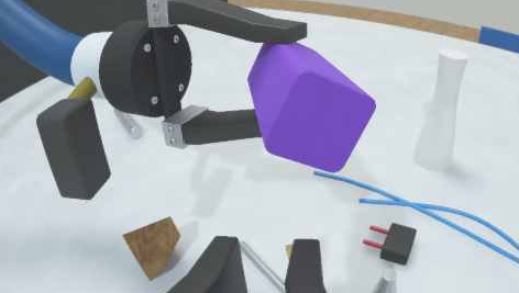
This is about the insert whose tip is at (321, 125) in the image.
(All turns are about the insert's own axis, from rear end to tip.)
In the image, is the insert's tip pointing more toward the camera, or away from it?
toward

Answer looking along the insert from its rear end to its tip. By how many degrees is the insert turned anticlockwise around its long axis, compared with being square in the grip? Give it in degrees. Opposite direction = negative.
+26

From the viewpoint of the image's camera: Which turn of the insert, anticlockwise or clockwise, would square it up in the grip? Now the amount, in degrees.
anticlockwise, 26°

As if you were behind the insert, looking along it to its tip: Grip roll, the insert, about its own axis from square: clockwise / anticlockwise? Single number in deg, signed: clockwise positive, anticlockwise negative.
-26
